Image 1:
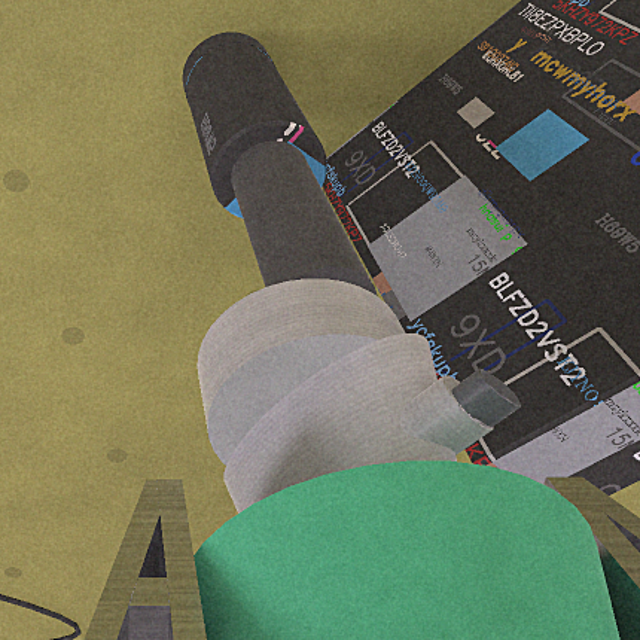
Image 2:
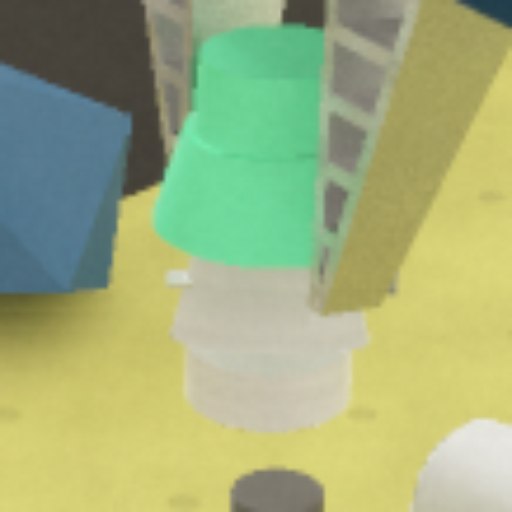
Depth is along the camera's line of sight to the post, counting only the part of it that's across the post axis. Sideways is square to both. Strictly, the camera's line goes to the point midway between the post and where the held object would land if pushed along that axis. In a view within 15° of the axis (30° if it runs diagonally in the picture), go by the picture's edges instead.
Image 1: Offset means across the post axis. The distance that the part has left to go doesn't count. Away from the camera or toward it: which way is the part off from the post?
toward
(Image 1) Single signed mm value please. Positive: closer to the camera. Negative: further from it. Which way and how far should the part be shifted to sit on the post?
-4.8
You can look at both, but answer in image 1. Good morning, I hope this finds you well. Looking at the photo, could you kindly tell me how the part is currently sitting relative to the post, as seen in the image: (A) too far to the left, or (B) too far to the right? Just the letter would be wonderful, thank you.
A
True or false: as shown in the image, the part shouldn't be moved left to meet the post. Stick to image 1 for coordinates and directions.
True
